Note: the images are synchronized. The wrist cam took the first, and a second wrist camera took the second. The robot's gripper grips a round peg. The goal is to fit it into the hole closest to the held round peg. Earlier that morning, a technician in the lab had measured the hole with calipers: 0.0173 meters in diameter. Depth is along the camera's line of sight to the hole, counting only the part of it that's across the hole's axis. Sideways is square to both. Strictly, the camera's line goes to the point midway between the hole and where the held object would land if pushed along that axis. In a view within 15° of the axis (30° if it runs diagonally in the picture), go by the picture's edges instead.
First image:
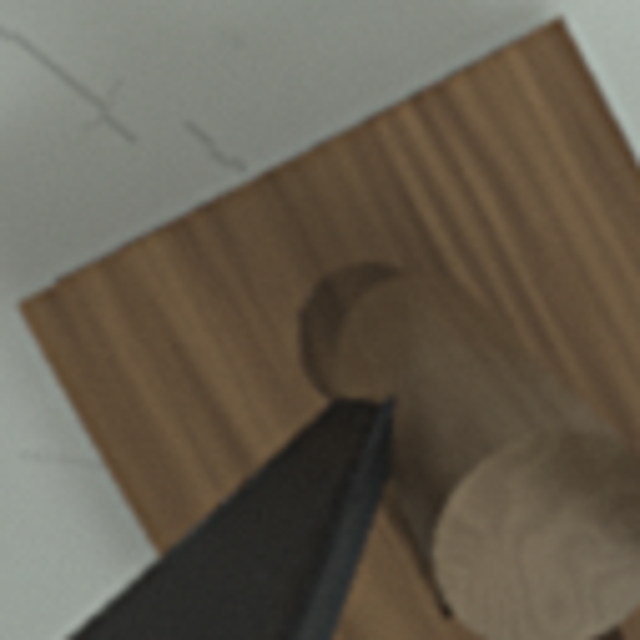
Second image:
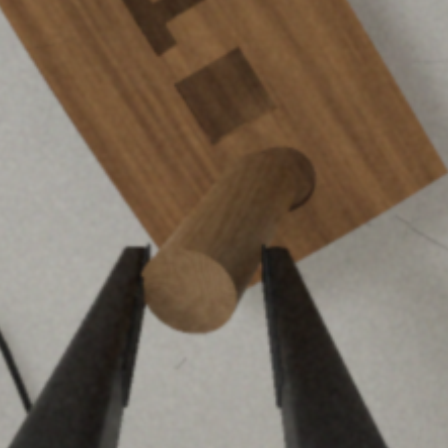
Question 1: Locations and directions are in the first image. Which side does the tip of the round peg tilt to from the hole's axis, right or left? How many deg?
15 degrees left
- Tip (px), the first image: (417, 350)
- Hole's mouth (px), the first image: (373, 340)
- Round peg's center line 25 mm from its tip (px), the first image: (468, 423)
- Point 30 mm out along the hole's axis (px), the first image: (329, 425)
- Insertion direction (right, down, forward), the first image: [0.11, -0.01, 0.99]
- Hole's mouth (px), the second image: (279, 180)
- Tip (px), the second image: (258, 186)
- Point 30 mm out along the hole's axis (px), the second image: (291, 231)
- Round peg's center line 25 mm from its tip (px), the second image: (230, 229)
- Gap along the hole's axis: 3.5 mm
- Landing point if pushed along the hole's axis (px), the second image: (257, 181)
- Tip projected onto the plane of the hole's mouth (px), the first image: (420, 342)
